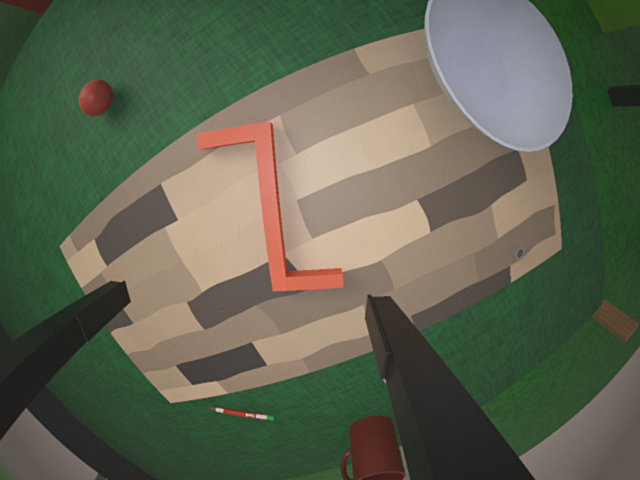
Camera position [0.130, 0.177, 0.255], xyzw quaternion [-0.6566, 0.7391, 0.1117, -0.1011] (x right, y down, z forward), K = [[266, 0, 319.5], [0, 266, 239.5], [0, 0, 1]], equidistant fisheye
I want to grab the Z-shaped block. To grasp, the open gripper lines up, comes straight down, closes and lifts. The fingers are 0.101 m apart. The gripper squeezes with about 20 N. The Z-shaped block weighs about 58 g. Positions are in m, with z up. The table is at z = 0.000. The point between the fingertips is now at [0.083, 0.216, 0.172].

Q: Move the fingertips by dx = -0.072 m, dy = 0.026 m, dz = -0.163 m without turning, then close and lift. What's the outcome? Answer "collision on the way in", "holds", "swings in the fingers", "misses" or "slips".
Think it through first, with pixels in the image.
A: Open fingertips: [225, 281] and [319, 285]
Their height above the table: 0.009 m
Way in: a finger hits the Z-shaped block at [319, 288].
Answer: collision on the way in

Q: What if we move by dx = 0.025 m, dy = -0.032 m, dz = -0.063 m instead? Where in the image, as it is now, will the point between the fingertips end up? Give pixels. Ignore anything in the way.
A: [310, 198]

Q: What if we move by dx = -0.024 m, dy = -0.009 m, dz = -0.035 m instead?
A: [277, 306]

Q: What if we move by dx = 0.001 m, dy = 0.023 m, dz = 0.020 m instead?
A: [156, 330]

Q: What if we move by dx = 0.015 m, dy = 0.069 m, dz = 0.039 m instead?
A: [38, 318]

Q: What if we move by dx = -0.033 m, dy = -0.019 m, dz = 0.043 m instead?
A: [284, 452]

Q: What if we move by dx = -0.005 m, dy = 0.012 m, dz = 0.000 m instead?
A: [207, 315]

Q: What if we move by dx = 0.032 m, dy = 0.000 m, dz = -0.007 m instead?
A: [217, 215]

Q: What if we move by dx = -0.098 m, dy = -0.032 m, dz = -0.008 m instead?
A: [337, 426]
